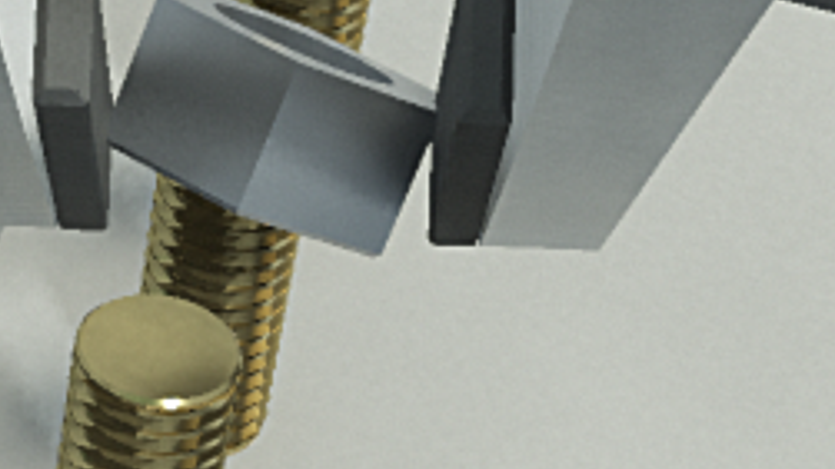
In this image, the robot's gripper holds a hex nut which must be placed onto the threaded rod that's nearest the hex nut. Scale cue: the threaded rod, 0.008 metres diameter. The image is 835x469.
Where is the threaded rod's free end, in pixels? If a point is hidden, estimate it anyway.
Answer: (159, 346)
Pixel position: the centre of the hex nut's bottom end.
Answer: (243, 189)
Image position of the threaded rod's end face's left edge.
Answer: (76, 331)
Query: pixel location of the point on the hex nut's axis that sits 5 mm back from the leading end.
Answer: (287, 82)
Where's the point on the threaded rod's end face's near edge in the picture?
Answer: (149, 401)
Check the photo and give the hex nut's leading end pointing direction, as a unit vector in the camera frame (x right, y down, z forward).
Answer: [-0.39, 0.88, 0.26]
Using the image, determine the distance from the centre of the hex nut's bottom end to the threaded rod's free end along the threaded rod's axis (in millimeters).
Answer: 9.5
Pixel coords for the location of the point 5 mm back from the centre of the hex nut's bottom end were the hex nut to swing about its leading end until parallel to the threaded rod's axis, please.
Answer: (259, 96)
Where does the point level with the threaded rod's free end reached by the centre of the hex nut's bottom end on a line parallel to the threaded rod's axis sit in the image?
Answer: (215, 353)
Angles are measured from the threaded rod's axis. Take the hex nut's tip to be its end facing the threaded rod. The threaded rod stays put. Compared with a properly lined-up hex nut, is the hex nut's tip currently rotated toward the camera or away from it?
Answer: The tip is rotated 29° toward the camera.
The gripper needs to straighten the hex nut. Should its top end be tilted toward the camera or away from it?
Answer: toward
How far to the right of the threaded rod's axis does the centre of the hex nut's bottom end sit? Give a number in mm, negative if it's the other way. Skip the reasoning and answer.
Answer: 2.6
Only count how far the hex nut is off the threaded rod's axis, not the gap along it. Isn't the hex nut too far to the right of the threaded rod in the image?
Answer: Yes
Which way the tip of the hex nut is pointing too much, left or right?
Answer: It points too much to the left.
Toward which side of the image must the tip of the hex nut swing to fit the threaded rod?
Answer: Right
